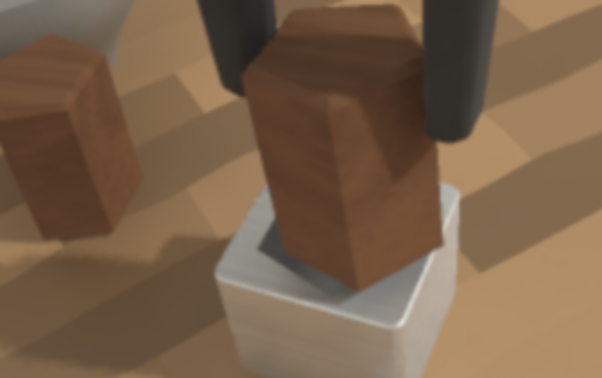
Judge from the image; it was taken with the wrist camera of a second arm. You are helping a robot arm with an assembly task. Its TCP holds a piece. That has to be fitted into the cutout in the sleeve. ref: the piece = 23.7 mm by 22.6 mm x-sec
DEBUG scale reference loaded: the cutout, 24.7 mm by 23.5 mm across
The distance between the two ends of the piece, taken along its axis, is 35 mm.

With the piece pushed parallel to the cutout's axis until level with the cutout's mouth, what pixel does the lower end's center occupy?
[365, 239]
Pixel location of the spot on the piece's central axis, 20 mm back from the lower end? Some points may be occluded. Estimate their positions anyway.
[350, 133]
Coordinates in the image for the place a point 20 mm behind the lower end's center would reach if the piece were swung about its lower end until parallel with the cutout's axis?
[358, 140]
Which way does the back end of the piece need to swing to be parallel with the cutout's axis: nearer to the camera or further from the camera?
nearer
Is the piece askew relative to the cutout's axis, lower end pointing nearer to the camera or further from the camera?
nearer
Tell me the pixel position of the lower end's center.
[365, 234]
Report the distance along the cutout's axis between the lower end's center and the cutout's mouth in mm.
1.2 mm
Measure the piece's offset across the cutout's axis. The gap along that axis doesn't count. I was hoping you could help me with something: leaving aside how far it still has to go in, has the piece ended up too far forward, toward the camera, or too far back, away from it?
forward
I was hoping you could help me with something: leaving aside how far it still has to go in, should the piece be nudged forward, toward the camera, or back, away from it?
back
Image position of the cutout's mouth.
[339, 229]
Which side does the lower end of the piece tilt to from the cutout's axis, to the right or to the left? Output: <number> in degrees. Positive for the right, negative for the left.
3
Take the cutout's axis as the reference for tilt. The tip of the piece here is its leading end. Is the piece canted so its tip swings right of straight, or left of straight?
Right
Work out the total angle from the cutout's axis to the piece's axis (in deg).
5
